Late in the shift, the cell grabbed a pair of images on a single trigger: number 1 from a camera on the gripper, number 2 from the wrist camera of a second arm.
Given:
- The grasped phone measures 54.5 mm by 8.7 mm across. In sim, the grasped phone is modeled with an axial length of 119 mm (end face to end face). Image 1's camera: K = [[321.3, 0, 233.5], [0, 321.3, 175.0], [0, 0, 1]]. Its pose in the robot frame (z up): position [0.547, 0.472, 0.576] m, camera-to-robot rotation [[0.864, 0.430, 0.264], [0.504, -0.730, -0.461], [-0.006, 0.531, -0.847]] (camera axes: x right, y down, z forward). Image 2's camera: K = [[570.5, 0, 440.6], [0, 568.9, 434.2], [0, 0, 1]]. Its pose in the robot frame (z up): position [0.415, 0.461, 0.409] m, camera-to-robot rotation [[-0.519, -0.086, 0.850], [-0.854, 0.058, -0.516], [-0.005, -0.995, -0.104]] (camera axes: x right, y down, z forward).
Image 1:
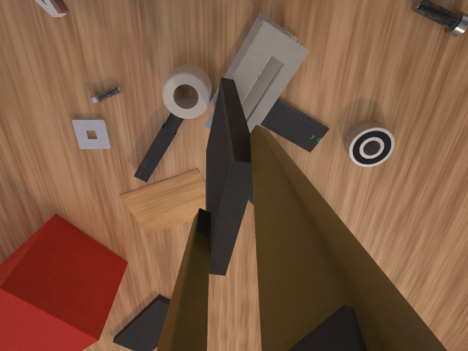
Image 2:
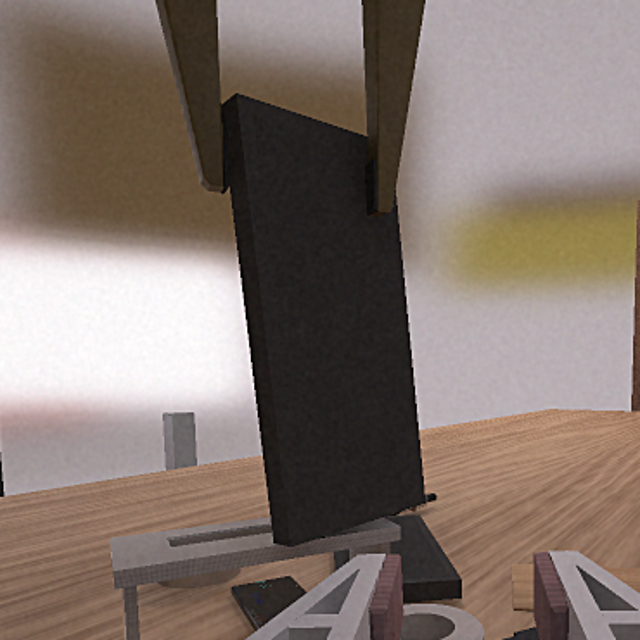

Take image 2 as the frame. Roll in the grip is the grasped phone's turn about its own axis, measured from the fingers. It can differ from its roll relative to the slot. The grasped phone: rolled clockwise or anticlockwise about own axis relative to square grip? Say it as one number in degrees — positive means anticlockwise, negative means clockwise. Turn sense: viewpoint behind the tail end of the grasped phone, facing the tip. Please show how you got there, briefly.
Across its tip, its midline runs from (282, 545) to (416, 502)
Square in the fingers, that would run from (270, 541) to (431, 505)
So it's rolled about 17° anticlockwise
Final answer: 17
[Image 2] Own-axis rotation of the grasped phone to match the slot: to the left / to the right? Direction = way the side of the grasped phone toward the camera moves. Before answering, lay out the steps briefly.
Across its tip, its midline runs from (282, 545) to (416, 502)
Matched to the slot, that would run from (270, 540) to (431, 505)
So it's rolled about 17° to the right
Final answer: Left
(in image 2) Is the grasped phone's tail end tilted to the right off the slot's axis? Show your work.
Tip at (357, 521)
50 mm back along its center line: (339, 362)
If it were straight, that would be at (353, 362)
The difference has a component of 13.7 px to the left
At about 3.3 px/mm, that's 13.7 / 3.3 = 4.2 mm
Its tail end leans asin(4.2 / 50) = 5° that way, so its tip points to the right
Final answer: No
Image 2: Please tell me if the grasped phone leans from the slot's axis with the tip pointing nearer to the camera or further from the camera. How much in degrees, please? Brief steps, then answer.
If it were straight, the grasped phone would be seen about 76° from end-on
It's seen about 77° from end-on
Its tail end leans 77 - 76 = 1° further from the camera, so its tip points nearer to the camera
Final answer: 1 deg nearer
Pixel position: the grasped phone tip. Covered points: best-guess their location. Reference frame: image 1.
(219, 117)
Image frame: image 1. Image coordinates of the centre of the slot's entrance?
(254, 96)
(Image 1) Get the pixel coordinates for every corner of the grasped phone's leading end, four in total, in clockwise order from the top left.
(221, 77), (234, 79), (217, 152), (205, 150)
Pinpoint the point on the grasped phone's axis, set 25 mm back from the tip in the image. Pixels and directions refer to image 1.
(220, 130)
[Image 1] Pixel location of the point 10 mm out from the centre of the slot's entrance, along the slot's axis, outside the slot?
(255, 101)
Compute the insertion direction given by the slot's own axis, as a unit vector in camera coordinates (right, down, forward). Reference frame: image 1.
[0.01, -0.53, 0.85]
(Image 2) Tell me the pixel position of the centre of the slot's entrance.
(266, 528)
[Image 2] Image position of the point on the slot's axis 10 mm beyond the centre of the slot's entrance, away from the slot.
(265, 497)
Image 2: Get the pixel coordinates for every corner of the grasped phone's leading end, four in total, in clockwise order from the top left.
(273, 543), (408, 501), (426, 503), (291, 547)
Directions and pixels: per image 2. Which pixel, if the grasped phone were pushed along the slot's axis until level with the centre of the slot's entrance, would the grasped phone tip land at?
(357, 527)
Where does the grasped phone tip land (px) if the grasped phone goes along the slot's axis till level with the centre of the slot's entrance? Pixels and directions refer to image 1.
(219, 116)
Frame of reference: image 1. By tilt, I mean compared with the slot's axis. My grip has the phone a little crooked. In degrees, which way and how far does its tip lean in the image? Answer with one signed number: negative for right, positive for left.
4°
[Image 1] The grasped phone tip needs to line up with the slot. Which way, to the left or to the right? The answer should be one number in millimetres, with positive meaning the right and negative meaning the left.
24.6
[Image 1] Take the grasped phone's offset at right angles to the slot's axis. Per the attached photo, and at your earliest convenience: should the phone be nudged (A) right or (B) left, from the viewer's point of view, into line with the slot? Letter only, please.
A
